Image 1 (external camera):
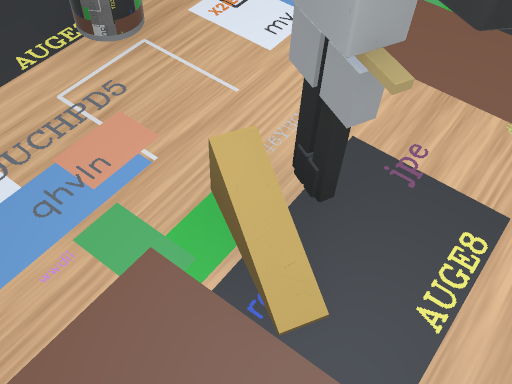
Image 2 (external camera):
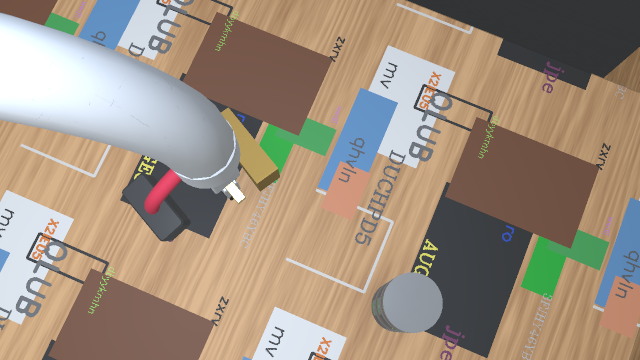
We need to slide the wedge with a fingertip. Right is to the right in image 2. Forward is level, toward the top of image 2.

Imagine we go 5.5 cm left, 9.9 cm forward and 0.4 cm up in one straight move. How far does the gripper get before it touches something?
All the way
